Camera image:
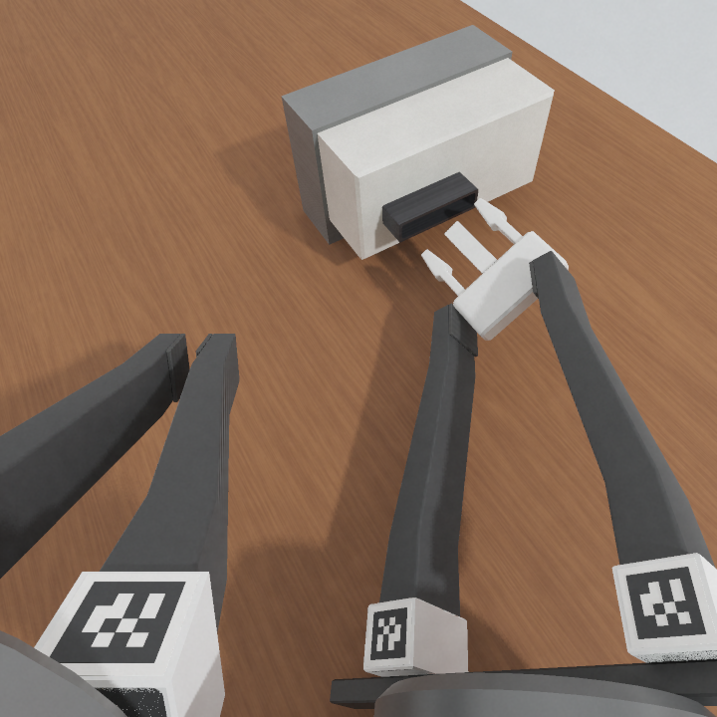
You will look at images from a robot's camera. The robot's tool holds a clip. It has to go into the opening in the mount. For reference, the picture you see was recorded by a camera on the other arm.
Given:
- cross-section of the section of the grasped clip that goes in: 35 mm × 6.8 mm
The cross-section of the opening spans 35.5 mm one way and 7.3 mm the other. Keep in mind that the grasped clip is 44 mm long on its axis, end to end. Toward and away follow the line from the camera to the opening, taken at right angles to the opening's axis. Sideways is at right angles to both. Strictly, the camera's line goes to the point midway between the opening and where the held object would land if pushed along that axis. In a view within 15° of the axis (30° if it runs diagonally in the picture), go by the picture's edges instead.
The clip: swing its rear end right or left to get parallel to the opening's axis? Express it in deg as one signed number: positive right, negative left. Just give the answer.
-1

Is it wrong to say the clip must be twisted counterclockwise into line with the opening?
Yes

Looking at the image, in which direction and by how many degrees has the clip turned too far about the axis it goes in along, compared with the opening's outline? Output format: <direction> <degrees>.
counterclockwise 31

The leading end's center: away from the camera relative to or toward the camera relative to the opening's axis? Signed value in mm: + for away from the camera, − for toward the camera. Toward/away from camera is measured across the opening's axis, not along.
-0.2

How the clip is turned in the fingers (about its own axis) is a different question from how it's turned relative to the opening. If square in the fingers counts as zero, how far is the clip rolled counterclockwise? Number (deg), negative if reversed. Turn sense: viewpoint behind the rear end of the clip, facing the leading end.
-14

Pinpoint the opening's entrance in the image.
[439, 215]

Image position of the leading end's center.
[453, 230]

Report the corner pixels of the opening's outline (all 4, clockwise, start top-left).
[402, 225], [475, 192], [473, 206], [401, 239]

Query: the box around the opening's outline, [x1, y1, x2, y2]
[401, 192, 475, 239]

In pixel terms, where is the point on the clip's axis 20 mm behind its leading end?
[484, 261]

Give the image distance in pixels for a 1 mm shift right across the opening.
2.5

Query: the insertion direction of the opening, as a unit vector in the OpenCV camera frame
[-0.49, -0.71, 0.50]

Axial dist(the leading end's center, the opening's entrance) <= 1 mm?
no

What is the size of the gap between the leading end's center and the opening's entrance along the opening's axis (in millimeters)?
10.1 mm

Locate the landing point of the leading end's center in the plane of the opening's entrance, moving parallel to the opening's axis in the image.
[438, 215]

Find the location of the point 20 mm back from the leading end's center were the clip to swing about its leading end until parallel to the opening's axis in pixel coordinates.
[483, 261]
